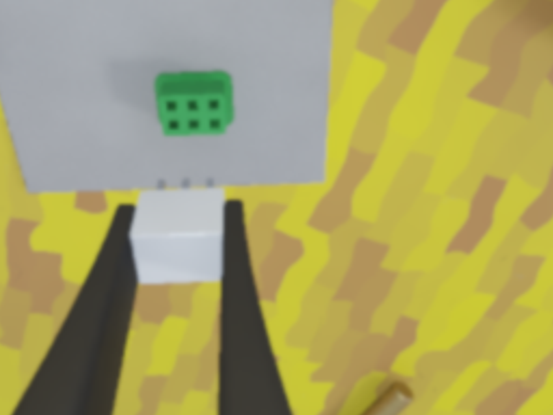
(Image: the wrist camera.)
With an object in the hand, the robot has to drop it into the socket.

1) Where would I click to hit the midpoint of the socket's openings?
[192, 115]
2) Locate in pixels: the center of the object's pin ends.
[187, 192]
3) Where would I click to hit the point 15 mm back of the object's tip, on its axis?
[182, 233]
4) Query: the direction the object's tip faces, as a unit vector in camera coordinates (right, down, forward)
[-0.04, -0.59, 0.80]
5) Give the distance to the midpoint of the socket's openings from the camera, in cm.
15.0 cm
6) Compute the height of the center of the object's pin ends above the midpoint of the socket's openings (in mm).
27
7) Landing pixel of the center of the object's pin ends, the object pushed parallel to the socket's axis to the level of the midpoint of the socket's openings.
[194, 134]
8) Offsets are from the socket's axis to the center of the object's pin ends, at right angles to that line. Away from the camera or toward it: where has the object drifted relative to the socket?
Away from it
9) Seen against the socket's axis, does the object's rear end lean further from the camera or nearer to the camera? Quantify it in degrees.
0°
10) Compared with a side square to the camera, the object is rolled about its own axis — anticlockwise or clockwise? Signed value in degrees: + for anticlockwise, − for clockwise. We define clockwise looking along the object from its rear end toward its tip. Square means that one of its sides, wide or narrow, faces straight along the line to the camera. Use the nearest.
11
